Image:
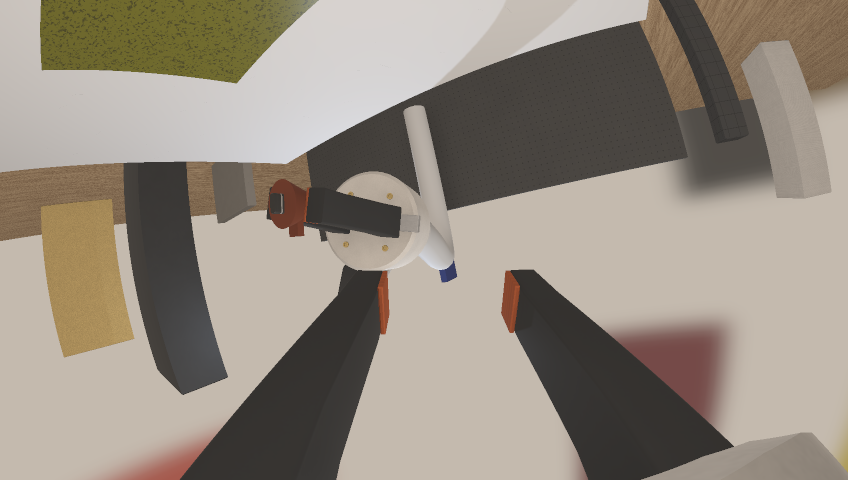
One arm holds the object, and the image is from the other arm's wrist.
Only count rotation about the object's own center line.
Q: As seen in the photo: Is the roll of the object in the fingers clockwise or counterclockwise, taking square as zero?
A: Counterclockwise
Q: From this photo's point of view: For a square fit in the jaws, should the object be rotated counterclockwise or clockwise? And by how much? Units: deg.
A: Clockwise, 7°
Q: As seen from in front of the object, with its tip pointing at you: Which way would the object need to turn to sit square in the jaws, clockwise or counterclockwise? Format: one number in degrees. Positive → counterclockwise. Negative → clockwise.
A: -7
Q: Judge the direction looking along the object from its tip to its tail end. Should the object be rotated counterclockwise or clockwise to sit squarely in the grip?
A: Clockwise
